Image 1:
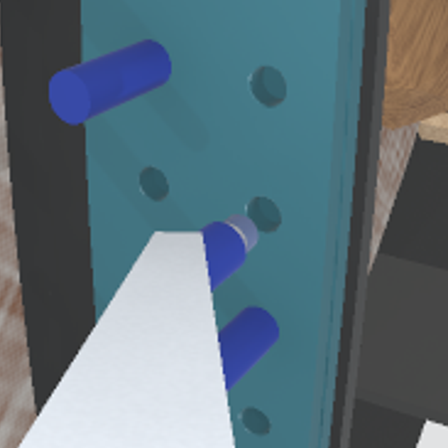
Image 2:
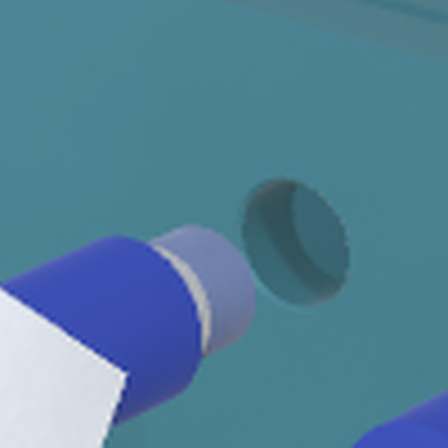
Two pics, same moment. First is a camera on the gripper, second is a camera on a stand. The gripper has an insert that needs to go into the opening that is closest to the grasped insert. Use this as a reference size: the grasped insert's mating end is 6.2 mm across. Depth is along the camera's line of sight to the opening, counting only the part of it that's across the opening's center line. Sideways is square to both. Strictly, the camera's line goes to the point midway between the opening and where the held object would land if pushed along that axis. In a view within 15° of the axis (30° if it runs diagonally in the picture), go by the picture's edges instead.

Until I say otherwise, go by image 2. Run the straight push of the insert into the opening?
Yes. It's lined up and straight, so push it straight in.
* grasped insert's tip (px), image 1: [241, 231]
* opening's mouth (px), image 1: [262, 215]
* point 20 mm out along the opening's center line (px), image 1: [198, 266]
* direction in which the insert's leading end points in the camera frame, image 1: [0.51, -0.26, 0.82]
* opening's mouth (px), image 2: [292, 245]
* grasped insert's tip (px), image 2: [206, 285]
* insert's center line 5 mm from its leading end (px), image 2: [143, 315]
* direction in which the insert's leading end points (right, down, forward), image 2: [0.69, -0.28, 0.66]
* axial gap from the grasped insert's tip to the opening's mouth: 7 mm
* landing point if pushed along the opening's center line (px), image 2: [292, 245]
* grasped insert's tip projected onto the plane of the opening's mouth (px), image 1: [262, 215]
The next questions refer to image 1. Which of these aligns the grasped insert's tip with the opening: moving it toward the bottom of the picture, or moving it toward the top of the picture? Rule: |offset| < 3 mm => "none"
none
